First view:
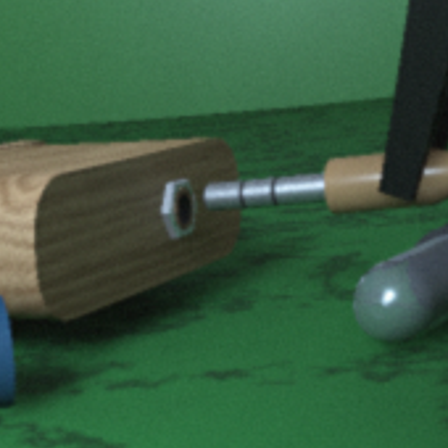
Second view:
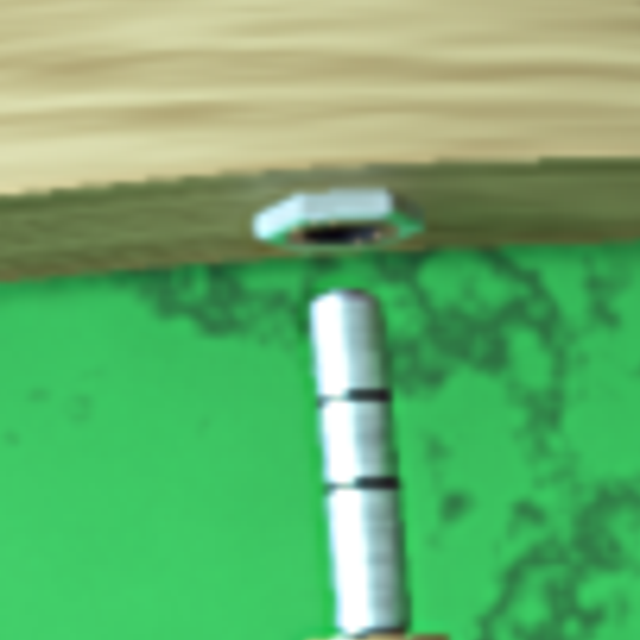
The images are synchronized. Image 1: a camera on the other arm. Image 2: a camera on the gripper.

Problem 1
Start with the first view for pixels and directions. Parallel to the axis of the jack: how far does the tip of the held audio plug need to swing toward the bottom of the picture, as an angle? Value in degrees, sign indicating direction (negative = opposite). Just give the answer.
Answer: -2
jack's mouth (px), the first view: [184, 208]
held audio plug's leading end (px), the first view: [207, 197]
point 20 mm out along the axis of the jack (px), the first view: [266, 205]
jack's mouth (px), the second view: [342, 234]
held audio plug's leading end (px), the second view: [345, 295]
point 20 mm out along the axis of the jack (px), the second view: [361, 455]
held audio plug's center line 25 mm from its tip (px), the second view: [371, 581]
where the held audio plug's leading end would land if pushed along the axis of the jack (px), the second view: [339, 227]
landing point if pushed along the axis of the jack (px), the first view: [182, 198]
